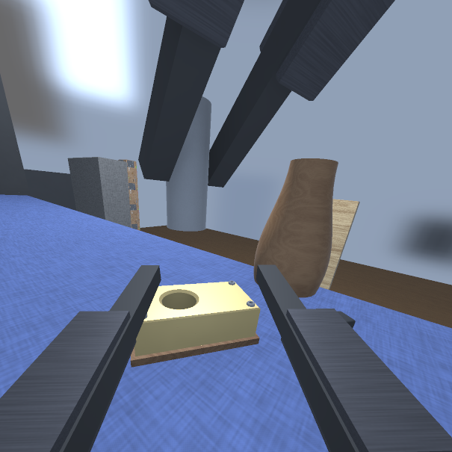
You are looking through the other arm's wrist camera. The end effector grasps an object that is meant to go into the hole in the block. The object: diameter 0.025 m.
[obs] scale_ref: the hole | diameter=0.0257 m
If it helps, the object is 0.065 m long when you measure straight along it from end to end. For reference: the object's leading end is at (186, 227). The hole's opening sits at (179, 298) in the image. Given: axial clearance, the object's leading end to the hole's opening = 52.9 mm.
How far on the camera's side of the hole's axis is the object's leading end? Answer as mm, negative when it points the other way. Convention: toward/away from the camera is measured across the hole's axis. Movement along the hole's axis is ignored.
-1.0
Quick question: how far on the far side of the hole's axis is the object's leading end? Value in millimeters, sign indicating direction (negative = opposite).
+1.0
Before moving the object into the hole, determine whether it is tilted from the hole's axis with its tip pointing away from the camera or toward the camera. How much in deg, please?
0 degrees
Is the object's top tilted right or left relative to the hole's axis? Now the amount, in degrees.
Left, 1 degree
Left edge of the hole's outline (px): (161, 298)
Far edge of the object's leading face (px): (186, 224)
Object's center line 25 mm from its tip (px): (187, 186)
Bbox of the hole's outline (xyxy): [161, 290, 196, 307]
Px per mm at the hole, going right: 1.4
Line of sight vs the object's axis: 80 degrees
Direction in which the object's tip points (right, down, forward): [-0.06, 0.92, 0.38]
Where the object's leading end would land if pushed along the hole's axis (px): (184, 297)
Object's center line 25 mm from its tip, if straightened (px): (188, 186)
